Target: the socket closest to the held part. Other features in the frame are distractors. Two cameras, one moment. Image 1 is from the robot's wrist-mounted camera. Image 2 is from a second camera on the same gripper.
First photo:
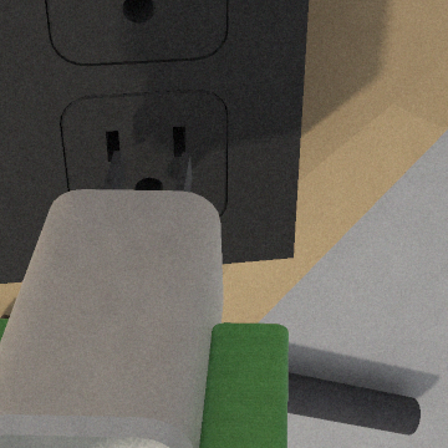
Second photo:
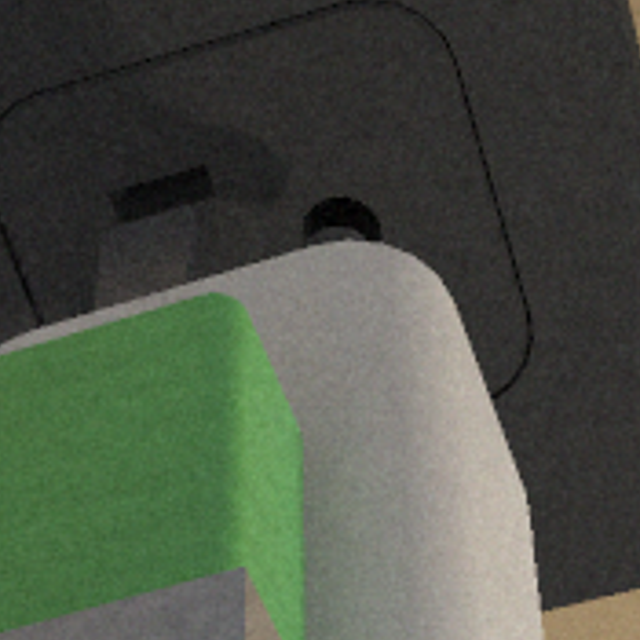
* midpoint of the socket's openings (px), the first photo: (147, 165)
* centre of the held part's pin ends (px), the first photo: (155, 185)
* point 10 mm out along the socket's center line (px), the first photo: (149, 197)
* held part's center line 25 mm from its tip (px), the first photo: (134, 279)
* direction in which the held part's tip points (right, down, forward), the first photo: [0.02, -0.54, 0.84]
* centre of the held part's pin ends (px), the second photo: (254, 277)
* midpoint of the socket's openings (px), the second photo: (260, 256)
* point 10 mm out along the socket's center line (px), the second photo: (252, 319)
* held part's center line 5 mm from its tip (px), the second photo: (254, 320)
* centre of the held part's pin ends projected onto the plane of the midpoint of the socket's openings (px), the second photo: (259, 240)
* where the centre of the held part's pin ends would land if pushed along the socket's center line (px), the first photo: (154, 166)

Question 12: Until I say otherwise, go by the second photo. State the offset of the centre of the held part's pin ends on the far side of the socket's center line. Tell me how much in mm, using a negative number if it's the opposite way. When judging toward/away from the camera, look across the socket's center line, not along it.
-1

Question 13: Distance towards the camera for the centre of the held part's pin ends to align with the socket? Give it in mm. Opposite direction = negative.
-1

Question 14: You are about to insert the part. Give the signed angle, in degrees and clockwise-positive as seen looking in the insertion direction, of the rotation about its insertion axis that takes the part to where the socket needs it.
+2°

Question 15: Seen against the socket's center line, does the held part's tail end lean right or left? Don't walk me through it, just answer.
right

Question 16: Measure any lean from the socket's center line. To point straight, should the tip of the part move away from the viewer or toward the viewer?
away

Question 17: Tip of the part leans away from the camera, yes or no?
No

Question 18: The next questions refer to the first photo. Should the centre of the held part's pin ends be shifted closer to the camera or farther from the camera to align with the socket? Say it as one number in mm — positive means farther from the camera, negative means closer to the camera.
0

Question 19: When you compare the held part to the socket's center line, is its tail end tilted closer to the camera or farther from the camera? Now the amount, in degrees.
0 deg
